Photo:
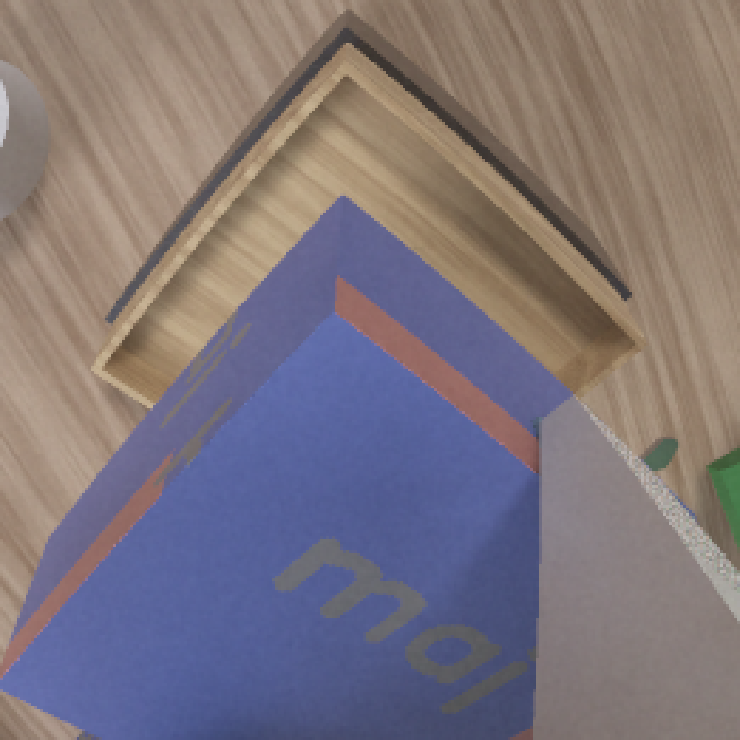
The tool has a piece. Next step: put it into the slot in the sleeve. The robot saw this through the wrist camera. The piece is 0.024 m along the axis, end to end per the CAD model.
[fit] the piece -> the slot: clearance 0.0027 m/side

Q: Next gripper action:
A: It's lined up and straight, so guide it straight in.
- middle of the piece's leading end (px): (367, 523)
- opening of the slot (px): (366, 349)
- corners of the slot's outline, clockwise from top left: (346, 74), (636, 344), (378, 549), (101, 368)
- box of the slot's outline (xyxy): [101, 74, 636, 549]
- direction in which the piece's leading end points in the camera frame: [0.03, -0.70, 0.71]
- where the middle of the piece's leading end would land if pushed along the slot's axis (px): (366, 347)
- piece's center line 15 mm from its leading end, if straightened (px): (367, 618)
